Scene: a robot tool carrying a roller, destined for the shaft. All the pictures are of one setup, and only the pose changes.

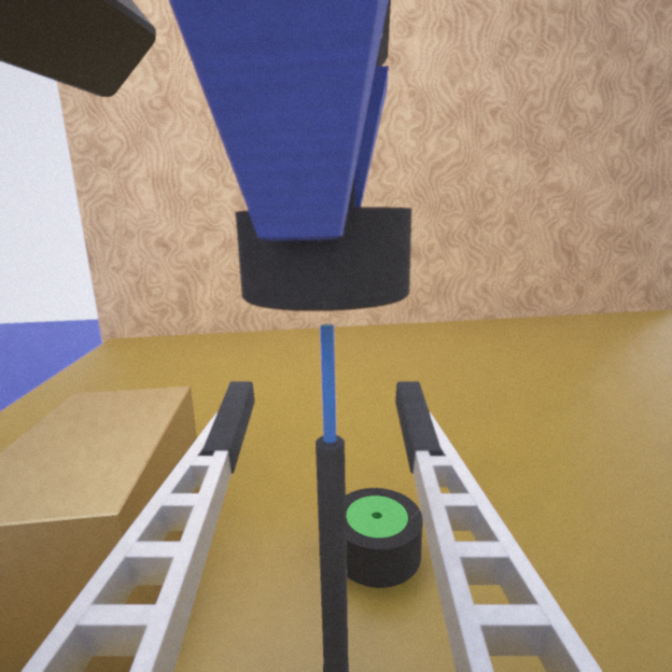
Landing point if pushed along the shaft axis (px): [327, 324]

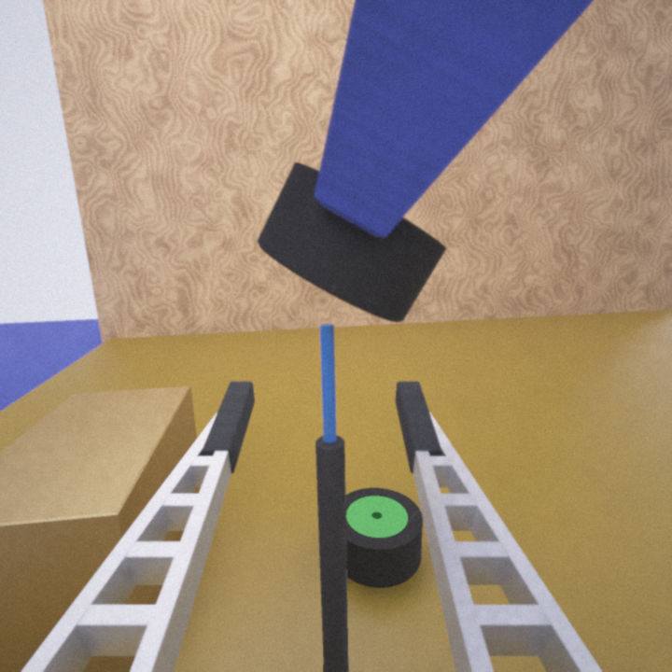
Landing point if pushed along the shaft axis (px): [331, 323]

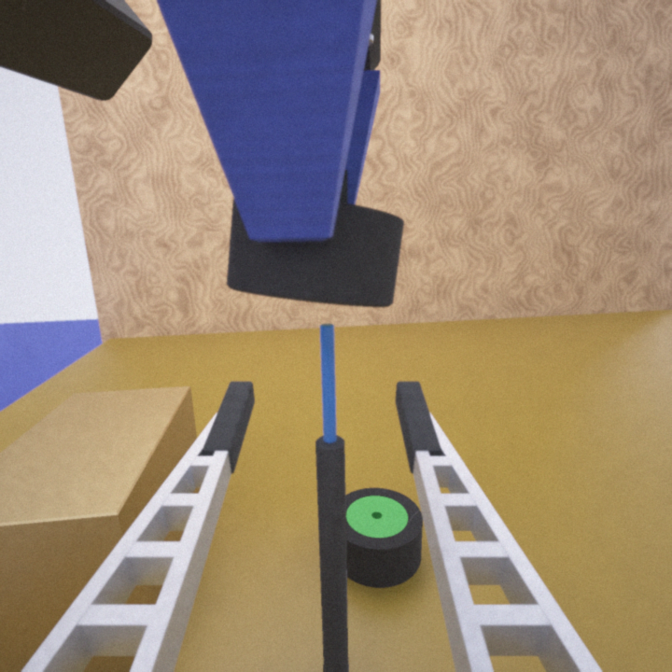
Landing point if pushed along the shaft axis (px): [311, 324]

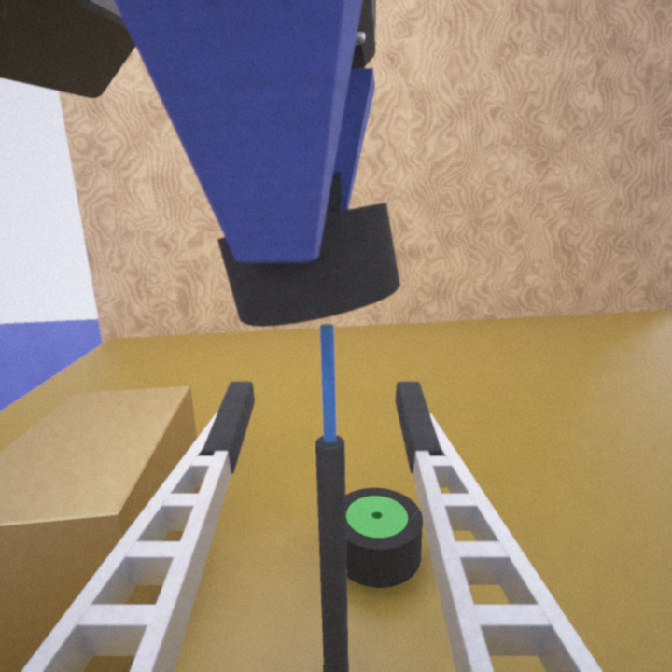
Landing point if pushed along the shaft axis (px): [320, 323]

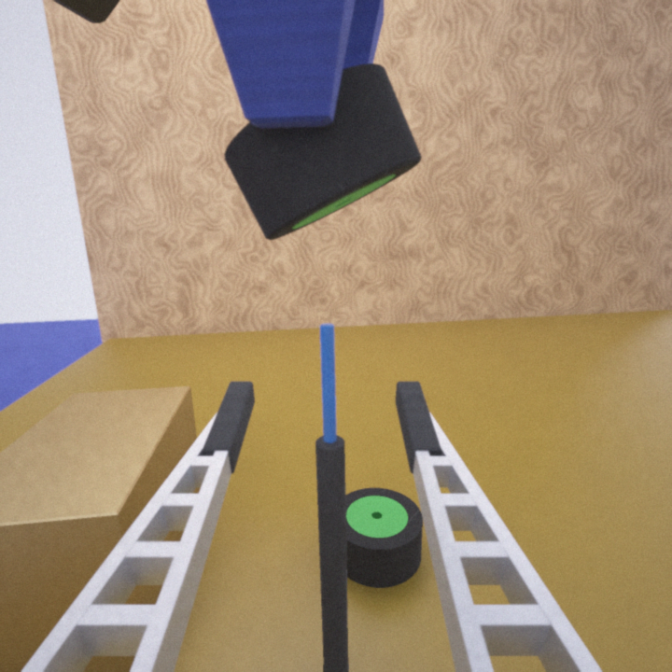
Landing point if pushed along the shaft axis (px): [344, 322]

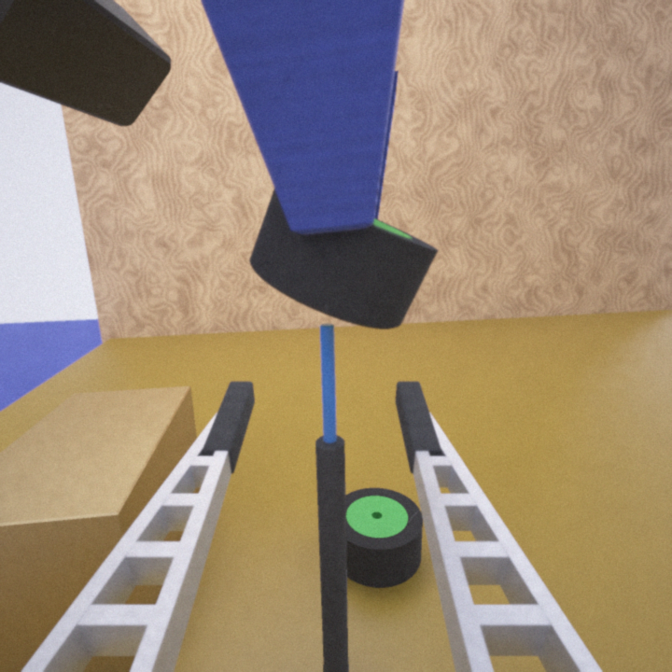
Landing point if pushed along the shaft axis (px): [327, 322]

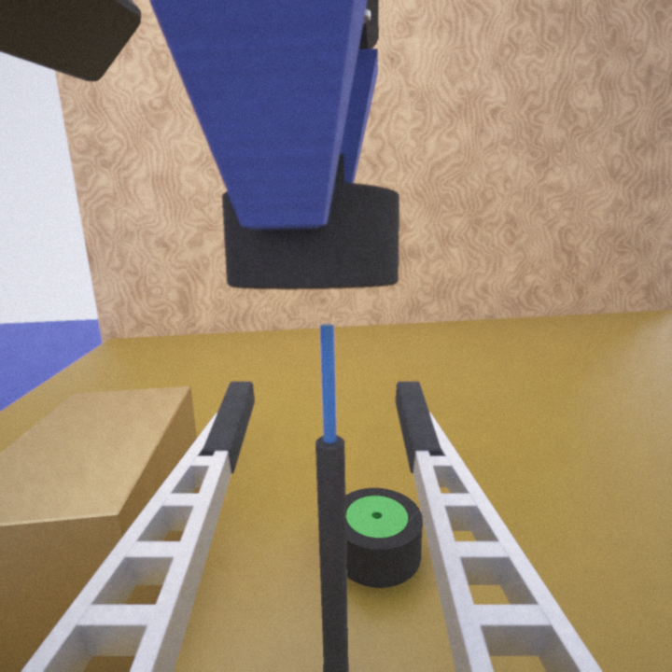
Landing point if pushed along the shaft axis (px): [314, 326]
